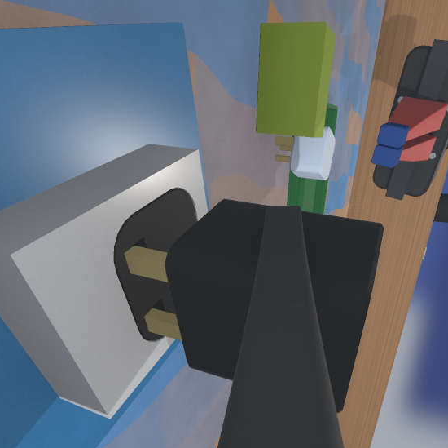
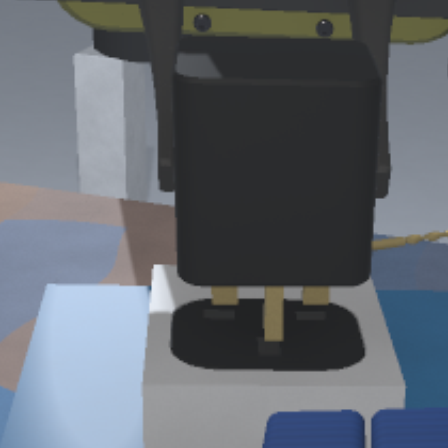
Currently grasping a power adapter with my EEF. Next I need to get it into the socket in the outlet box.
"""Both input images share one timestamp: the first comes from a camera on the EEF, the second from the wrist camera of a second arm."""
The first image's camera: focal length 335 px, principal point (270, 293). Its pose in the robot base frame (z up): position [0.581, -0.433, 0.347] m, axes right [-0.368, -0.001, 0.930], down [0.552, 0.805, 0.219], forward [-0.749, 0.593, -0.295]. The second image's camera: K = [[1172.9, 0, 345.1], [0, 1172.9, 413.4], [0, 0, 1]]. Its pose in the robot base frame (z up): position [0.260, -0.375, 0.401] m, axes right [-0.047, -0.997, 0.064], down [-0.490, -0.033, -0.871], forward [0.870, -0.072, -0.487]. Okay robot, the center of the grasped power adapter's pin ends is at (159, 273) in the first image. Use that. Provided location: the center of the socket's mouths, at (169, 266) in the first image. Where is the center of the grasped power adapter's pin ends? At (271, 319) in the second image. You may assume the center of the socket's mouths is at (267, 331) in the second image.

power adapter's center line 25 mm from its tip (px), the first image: (234, 290)
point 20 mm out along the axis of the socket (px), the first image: (224, 279)
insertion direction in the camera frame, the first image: [-0.93, -0.22, 0.30]
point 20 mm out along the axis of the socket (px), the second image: (270, 251)
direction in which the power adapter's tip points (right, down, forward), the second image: [-0.05, 0.85, 0.52]
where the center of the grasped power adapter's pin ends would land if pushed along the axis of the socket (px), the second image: (271, 322)
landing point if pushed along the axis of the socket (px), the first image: (158, 272)

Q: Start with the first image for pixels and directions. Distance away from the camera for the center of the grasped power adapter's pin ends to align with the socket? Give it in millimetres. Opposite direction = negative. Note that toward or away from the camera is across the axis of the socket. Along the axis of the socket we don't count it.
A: 4.9

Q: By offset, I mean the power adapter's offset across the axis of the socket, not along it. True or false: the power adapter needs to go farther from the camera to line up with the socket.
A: True
